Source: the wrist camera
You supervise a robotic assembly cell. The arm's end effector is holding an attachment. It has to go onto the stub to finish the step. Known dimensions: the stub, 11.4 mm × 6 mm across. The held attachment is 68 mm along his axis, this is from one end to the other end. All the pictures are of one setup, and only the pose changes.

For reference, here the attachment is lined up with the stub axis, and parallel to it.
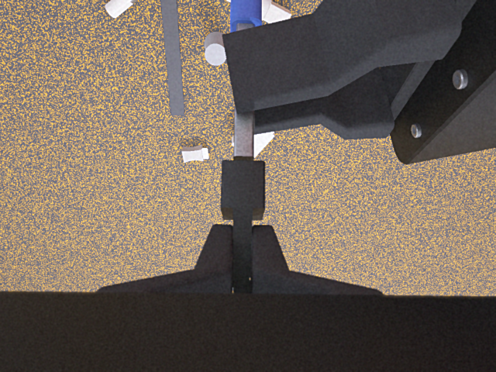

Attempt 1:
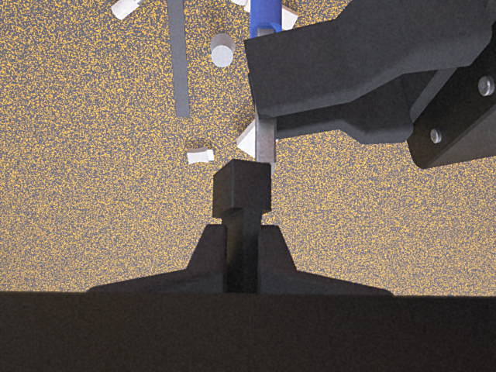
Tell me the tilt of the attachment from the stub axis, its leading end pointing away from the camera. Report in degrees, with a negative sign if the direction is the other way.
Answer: -1
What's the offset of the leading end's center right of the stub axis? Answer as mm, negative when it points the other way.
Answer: -7.2
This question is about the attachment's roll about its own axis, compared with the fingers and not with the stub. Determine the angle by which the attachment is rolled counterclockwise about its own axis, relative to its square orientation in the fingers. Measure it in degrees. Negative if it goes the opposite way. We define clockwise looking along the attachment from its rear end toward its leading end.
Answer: -22
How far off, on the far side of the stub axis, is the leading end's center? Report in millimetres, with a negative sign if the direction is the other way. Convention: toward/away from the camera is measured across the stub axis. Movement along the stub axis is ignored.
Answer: -0.2
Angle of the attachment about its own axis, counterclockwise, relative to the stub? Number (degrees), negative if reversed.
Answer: -22
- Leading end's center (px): [241, 169]
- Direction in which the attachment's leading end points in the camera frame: [0.00, -0.97, 0.24]
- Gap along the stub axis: 0.3 mm

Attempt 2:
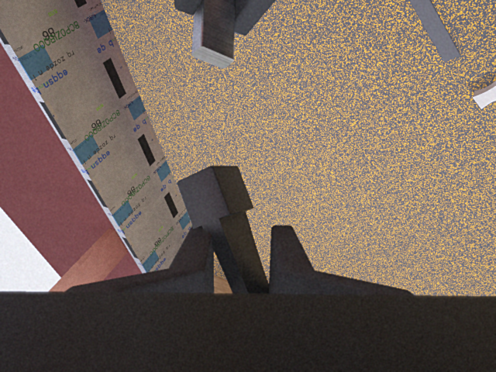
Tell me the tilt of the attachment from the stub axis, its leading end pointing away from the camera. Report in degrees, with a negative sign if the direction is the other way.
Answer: -7
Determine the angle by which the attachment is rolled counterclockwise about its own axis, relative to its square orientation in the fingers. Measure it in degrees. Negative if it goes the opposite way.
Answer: +25
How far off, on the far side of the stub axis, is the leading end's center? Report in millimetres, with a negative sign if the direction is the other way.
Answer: +7.6
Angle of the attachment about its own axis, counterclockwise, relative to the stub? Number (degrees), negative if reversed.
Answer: -28
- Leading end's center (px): [208, 173]
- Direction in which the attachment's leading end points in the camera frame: [-0.36, -0.93, 0.08]
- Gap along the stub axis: 32.8 mm

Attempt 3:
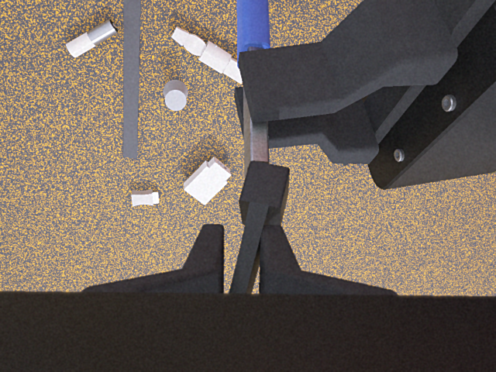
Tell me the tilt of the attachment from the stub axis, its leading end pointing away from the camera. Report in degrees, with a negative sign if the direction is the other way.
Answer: +5
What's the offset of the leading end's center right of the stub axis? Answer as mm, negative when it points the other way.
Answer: +4.2
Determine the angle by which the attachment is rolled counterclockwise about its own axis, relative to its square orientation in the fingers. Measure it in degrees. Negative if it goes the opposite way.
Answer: +4
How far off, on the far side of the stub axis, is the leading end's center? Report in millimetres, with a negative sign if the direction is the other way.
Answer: +1.0
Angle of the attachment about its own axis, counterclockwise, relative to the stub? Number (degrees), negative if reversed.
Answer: +14
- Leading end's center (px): [270, 178]
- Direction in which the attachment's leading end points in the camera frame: [0.23, -0.86, 0.44]
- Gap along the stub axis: 2.8 mm

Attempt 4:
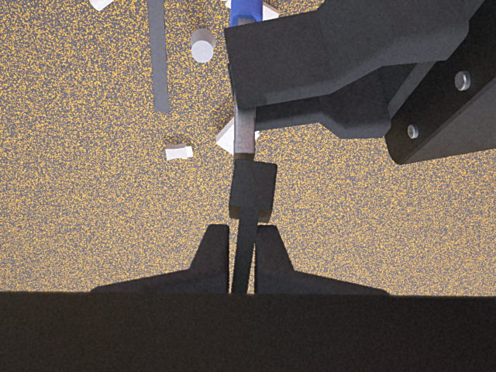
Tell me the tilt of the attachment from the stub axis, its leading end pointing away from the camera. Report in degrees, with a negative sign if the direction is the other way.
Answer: +1
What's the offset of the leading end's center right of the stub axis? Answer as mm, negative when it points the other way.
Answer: +3.6
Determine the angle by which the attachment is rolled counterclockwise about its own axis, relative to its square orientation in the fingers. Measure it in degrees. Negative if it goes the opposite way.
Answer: 0
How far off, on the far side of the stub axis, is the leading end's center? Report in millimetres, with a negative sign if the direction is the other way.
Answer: +2.7
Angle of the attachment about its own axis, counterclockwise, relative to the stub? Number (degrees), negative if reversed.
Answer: +3
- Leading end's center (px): [255, 170]
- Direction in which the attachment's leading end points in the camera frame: [0.13, -0.96, 0.27]
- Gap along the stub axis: 2.6 mm

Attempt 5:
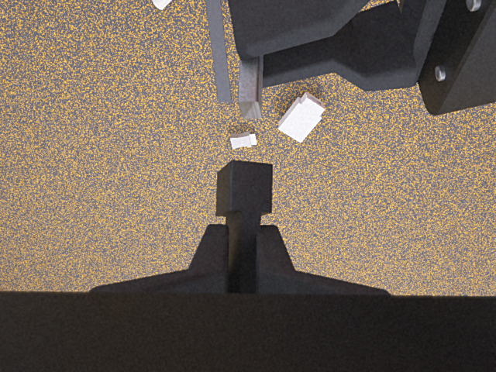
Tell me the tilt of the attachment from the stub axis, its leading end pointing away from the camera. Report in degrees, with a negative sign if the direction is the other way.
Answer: -5
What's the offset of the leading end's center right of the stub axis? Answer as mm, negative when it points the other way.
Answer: -1.3
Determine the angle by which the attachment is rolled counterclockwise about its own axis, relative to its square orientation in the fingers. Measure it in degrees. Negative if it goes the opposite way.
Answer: -16
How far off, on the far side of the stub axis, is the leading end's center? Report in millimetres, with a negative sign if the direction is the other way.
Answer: +1.4
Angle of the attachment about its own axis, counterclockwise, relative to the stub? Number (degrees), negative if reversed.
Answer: -25
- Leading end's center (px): [243, 168]
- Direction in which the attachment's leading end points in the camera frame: [0.02, -0.99, 0.15]
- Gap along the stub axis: 17.7 mm

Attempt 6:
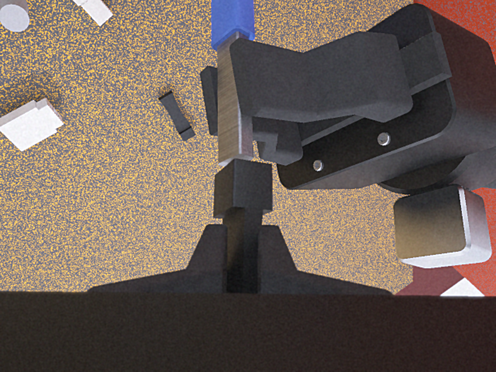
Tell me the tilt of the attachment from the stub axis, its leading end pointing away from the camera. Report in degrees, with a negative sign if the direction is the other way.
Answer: -3
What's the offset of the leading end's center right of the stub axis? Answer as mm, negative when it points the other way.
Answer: +2.0
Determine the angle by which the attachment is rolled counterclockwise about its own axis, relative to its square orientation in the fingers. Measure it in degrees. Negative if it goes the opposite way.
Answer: -22
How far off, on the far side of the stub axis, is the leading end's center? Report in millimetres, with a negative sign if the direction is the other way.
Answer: -4.9
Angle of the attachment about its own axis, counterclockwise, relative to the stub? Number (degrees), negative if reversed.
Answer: +20
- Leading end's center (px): [242, 169]
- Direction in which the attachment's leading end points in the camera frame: [0.01, -0.97, 0.25]
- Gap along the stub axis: 4.8 mm

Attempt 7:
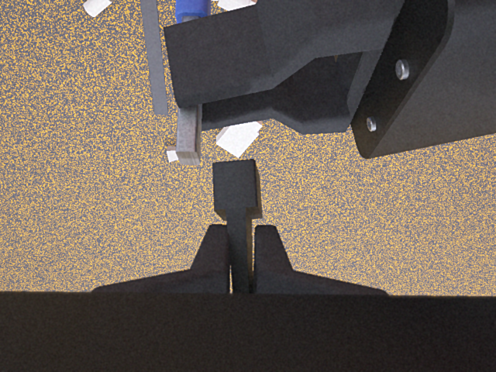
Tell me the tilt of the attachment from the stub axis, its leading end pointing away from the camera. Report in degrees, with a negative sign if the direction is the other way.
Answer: 0
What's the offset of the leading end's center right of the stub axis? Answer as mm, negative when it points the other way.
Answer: +14.5
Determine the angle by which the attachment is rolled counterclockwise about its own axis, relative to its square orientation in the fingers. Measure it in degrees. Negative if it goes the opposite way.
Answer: +7
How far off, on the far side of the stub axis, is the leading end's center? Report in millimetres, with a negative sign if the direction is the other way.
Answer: +1.7
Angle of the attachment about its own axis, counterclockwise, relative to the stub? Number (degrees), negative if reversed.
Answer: +7
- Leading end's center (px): [237, 169]
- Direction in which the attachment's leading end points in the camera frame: [-0.06, -0.97, 0.25]
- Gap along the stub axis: 2.5 mm
